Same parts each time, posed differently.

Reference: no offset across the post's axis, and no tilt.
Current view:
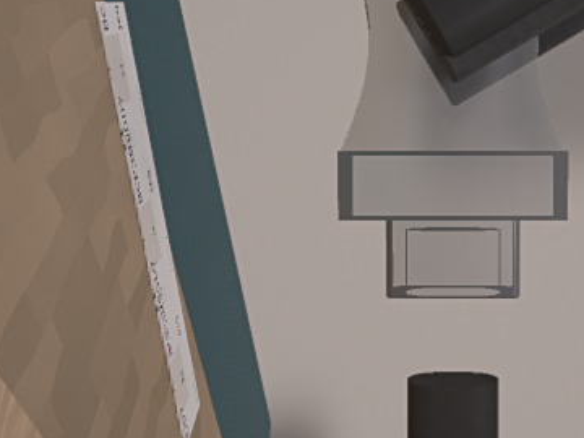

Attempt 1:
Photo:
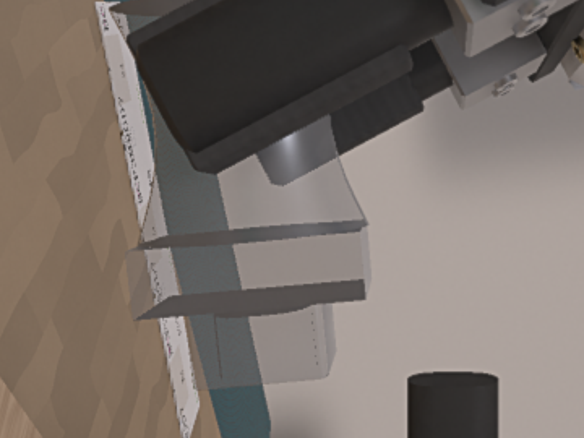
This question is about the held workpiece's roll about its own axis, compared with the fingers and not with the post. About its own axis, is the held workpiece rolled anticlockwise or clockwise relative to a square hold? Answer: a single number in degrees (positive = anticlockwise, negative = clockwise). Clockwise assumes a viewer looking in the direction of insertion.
2.7
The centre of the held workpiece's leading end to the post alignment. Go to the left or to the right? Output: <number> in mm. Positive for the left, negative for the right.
-27.7
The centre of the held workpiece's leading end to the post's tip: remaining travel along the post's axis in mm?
1.3 mm

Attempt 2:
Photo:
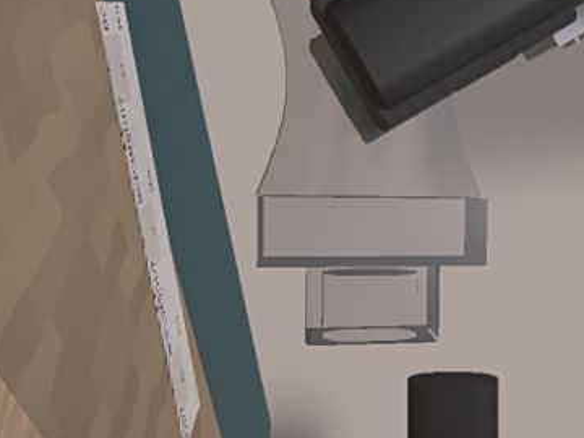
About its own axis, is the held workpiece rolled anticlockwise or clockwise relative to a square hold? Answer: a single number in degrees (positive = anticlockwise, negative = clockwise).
0.0
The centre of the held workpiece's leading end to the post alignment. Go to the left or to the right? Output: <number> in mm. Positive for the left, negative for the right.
-12.6
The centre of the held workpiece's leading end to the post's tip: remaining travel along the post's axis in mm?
6.8 mm

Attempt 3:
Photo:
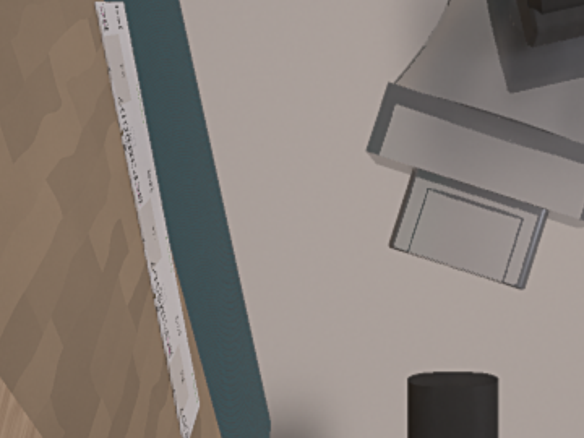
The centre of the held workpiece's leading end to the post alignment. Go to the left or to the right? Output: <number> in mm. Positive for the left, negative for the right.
0.3
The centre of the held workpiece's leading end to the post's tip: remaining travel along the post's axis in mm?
17.8 mm

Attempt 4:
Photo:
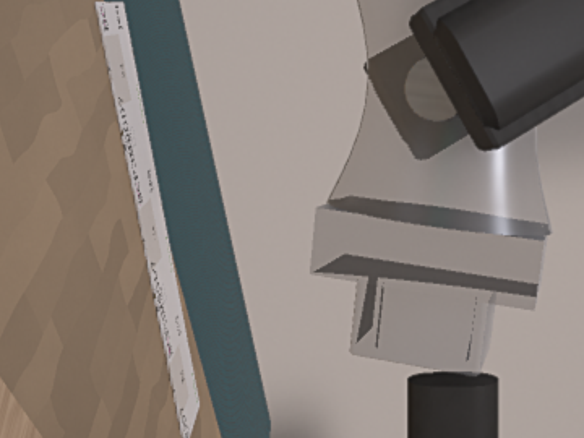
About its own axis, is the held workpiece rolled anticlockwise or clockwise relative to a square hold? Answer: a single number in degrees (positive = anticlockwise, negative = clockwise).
-25.2
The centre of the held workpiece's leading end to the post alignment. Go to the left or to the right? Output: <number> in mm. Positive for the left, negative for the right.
-4.7
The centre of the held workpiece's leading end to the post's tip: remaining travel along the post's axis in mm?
4.2 mm
